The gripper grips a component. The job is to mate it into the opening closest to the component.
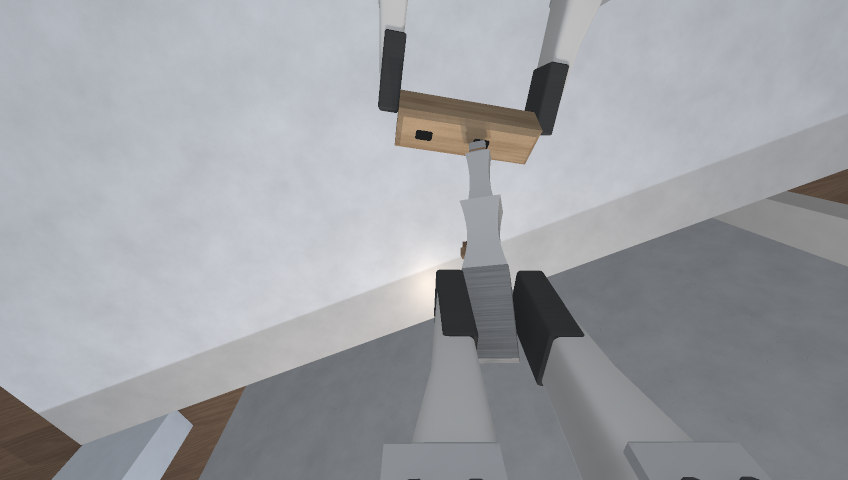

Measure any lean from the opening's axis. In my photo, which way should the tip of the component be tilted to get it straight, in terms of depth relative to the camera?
Away from the camera
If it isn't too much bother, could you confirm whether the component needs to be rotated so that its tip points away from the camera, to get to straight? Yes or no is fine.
Yes
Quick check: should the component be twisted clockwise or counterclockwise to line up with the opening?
clockwise
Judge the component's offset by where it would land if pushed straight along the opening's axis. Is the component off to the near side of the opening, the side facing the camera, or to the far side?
near
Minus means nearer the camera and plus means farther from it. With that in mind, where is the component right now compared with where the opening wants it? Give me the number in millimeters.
-0.9 mm
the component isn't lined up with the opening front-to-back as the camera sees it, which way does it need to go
back, away from the camera
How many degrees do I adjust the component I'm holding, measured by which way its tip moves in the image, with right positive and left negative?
-5°
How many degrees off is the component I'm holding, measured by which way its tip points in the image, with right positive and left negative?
5°
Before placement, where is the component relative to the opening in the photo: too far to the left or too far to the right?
It's too far to the left.
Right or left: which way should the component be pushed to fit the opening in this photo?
It should be pushed to the right.
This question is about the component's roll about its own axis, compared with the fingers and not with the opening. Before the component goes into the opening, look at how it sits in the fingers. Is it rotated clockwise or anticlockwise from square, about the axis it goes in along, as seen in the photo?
It's rotated anticlockwise from square.
